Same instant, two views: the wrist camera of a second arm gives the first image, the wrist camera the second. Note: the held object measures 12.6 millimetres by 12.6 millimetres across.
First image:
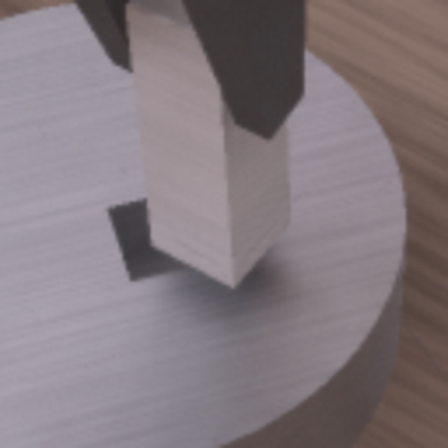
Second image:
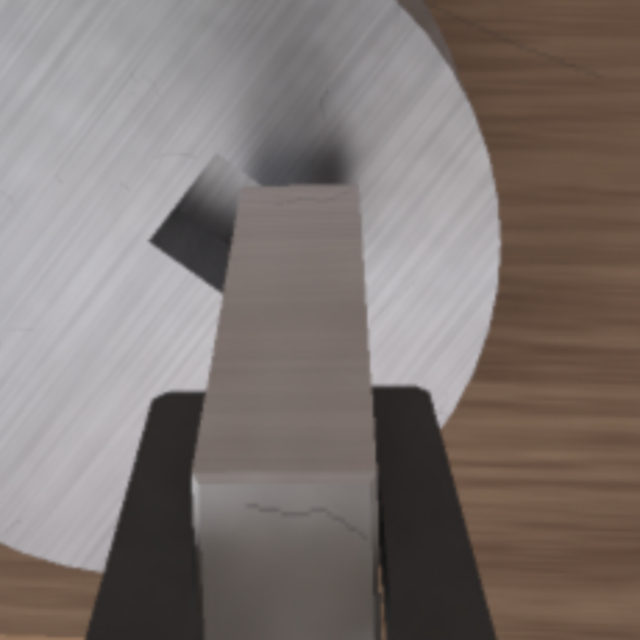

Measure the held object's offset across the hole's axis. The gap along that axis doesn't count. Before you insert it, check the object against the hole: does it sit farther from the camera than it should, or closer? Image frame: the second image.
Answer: Closer
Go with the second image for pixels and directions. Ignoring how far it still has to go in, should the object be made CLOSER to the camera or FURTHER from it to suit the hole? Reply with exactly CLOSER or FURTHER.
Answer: FURTHER
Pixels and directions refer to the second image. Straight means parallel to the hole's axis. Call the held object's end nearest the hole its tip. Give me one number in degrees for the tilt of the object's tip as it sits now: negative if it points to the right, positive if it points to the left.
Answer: -2°
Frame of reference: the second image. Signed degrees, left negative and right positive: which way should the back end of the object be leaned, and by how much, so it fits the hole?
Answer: +2°
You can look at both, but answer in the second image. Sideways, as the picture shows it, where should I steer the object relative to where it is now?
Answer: Further left
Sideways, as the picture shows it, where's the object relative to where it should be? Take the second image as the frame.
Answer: Too far right
